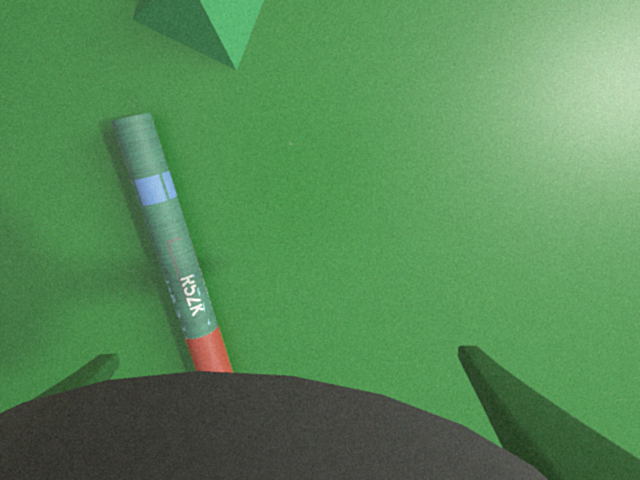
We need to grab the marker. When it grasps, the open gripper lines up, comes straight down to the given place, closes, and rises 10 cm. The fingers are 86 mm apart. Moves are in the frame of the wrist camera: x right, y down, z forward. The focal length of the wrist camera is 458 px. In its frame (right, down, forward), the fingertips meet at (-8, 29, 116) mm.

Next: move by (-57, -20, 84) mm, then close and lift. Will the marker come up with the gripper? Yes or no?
No

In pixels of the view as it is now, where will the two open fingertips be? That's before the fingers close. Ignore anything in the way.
(74, 263) and (270, 258)
